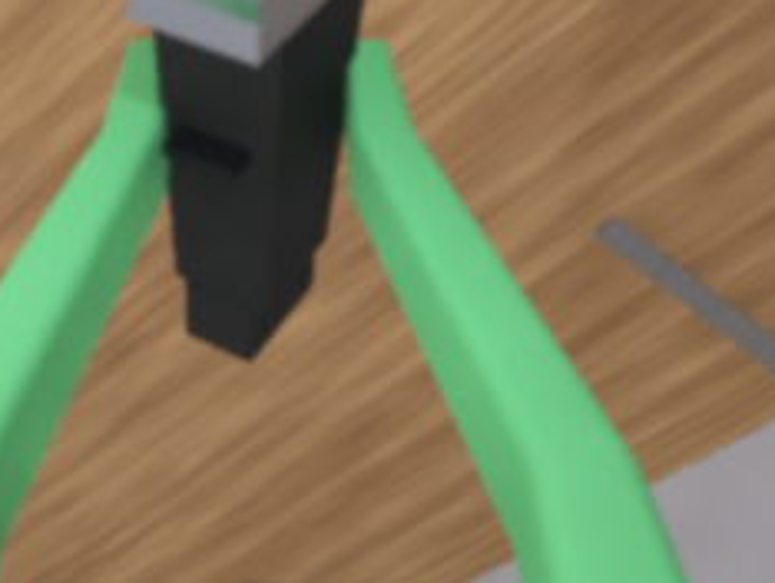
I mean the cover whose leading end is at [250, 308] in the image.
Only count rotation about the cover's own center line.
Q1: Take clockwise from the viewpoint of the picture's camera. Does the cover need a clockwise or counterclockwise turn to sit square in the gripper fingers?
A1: Counterclockwise
